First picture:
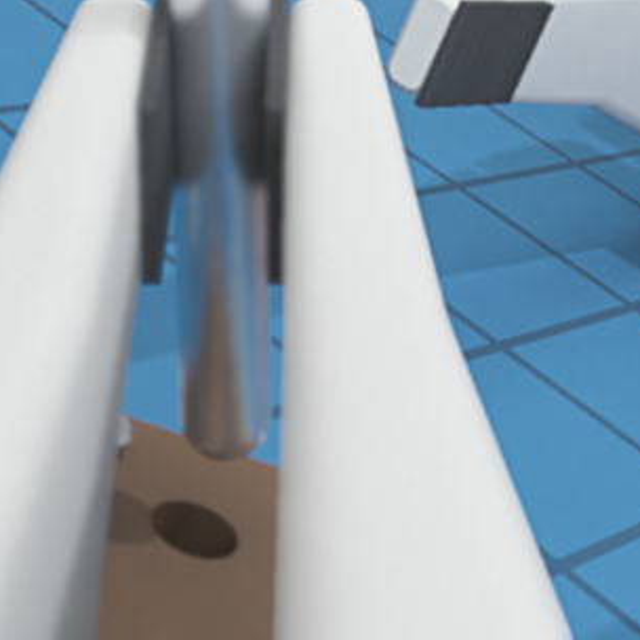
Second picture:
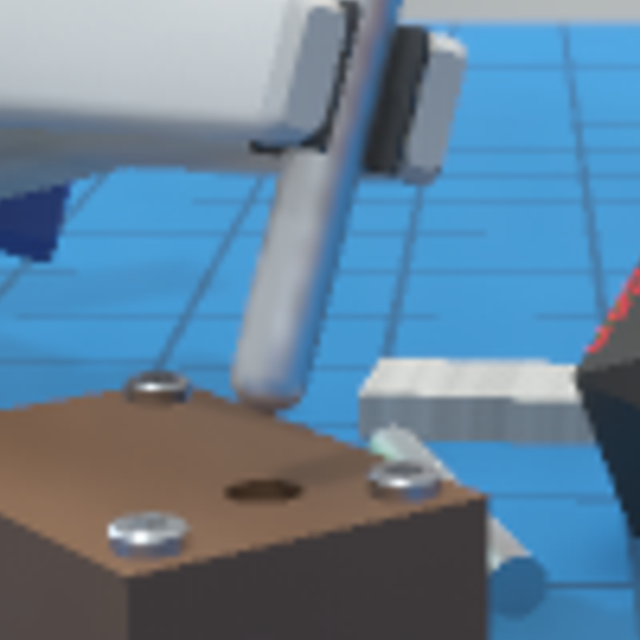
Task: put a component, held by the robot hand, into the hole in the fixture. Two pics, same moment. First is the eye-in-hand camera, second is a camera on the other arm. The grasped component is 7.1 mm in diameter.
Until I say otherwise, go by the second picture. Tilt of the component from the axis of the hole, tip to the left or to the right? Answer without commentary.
Left
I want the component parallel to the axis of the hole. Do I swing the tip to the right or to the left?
Right
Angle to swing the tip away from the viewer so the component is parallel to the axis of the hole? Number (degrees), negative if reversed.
13
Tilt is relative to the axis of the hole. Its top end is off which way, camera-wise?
Away from the camera.
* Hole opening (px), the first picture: [194, 529]
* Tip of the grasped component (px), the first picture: [226, 453]
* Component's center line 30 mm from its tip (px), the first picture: [220, 95]
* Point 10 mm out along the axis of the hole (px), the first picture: [236, 423]
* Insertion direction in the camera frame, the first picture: [-0.34, 0.89, 0.32]
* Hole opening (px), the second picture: [263, 491]
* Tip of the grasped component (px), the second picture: [260, 413]
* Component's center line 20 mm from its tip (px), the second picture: [314, 192]
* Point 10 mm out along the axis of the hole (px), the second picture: [261, 383]
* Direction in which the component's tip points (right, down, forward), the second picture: [-0.24, 0.97, 0.04]
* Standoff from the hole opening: 7.3 mm
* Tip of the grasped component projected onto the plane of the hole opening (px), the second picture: [262, 492]
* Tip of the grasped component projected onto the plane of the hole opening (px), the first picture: [195, 530]
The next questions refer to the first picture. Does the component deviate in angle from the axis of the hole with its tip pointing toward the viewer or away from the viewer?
Away
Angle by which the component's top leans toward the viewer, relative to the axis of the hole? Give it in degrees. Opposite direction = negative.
5
